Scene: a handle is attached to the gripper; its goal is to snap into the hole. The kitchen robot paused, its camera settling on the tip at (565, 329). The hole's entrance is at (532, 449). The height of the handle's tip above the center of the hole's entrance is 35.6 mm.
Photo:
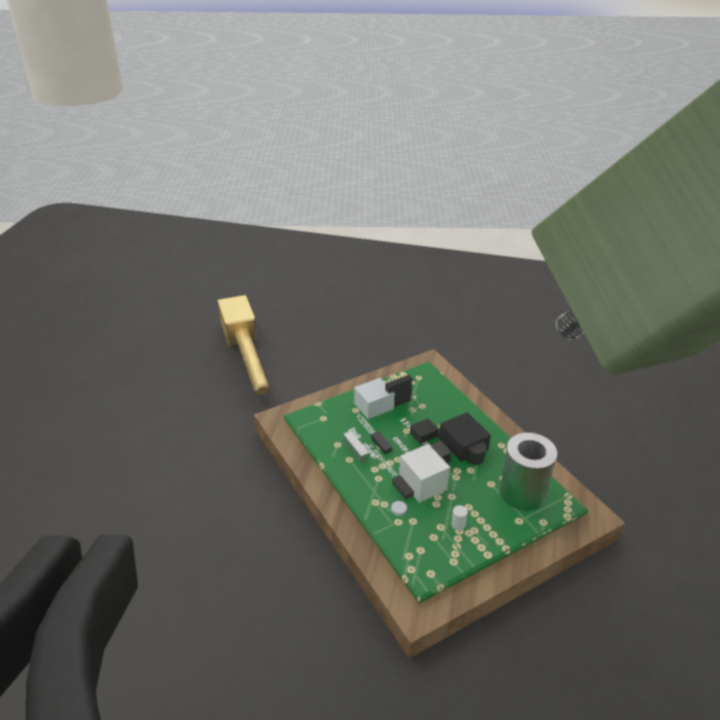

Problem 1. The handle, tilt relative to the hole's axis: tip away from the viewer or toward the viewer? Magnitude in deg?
9° away
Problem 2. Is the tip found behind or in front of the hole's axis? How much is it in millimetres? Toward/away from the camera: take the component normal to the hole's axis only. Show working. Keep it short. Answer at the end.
Tip at (565, 329), hole at (532, 449)
Gap along the axis ≈ 35.6 mm
Pushed straight in, it lands at (538, 446)
Its miss has a component of 4.7 px away from the viewer
Scale that way ≈ 2.79 px/mm
Offset = 4.7 / 2.79 = 1.7 mm
So: 1.7 mm behind
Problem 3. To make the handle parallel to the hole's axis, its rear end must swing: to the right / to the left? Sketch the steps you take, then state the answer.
Tip at (565, 329)
30 mm back along its center line: (679, 248)
If it were straight, that would be at (595, 200)
The difference has a component of 93.3 px to the right
At about 5.64 px/mm, that's 93.3 / 5.64 = 16.5 mm
Its rear end leans asin(16.5 / 30) = 33° that way, so its tip points to the left
So: Left
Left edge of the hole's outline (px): (517, 446)
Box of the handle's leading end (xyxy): [555, 317, 575, 340]
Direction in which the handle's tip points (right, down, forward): [-0.48, 0.46, 0.74]
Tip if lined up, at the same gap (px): (558, 332)
